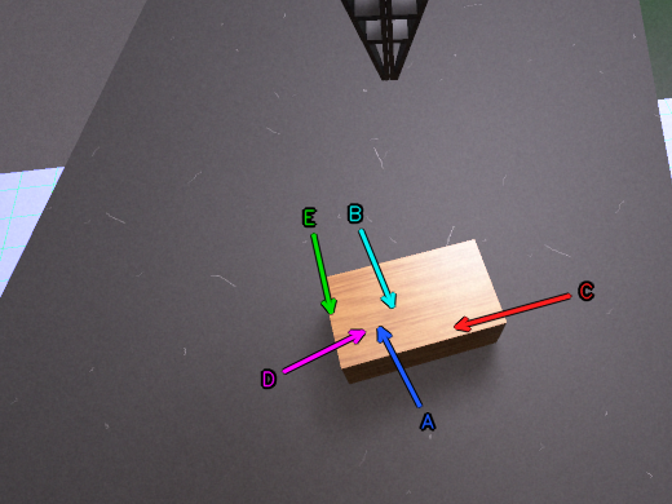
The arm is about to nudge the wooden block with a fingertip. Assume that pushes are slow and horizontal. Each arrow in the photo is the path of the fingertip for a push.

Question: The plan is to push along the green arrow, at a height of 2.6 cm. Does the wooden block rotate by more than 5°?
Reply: Yes
